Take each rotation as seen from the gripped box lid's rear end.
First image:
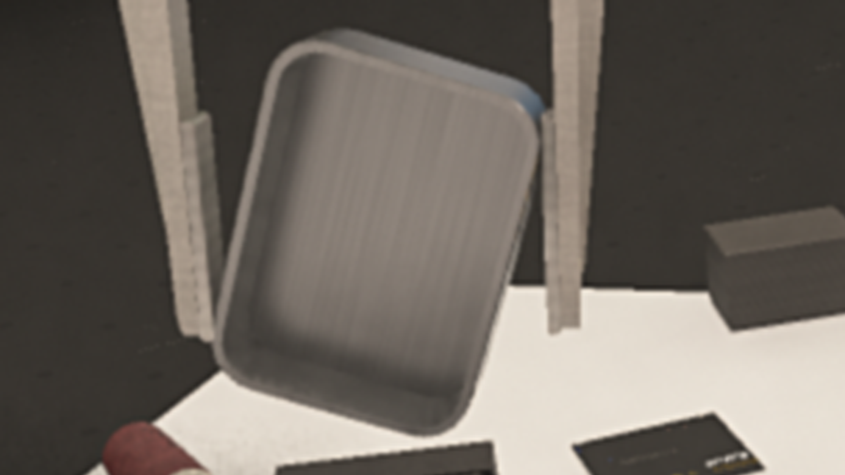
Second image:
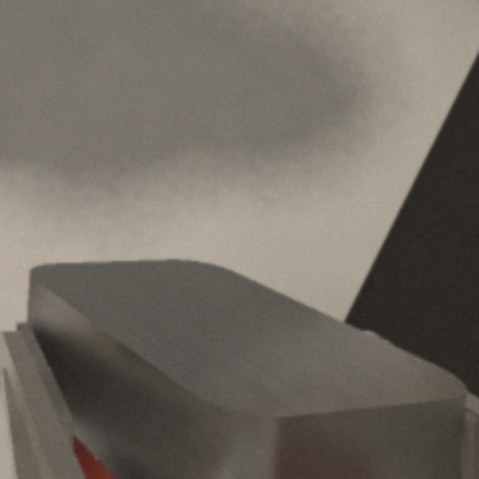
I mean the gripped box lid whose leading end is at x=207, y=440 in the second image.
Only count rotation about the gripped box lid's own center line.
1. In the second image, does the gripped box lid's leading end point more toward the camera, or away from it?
Away
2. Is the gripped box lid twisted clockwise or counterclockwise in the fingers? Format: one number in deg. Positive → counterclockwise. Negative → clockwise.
+17
